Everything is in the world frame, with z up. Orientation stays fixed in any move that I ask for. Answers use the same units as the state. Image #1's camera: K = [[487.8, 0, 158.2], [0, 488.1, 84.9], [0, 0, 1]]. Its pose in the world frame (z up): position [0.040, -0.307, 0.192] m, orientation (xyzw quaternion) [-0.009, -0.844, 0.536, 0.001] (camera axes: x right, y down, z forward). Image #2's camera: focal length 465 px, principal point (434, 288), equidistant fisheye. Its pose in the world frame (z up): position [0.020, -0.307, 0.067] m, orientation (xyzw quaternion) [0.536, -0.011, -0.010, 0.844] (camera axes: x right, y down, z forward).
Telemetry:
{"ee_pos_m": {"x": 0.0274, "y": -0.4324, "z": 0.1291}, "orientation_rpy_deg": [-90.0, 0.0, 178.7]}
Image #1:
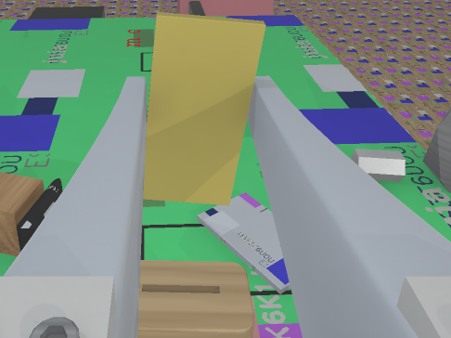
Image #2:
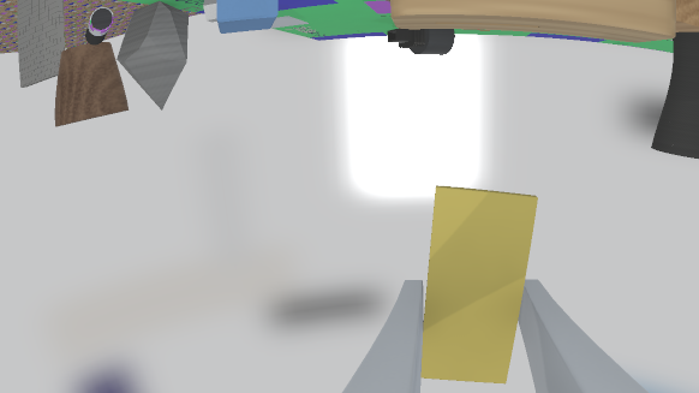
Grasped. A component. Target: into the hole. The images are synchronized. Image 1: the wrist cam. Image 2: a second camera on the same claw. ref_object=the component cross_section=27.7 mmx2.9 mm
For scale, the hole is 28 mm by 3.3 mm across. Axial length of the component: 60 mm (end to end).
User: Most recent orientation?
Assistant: [-90.0, 0.0, 178.7]
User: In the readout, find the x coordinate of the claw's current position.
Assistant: 0.0274 m
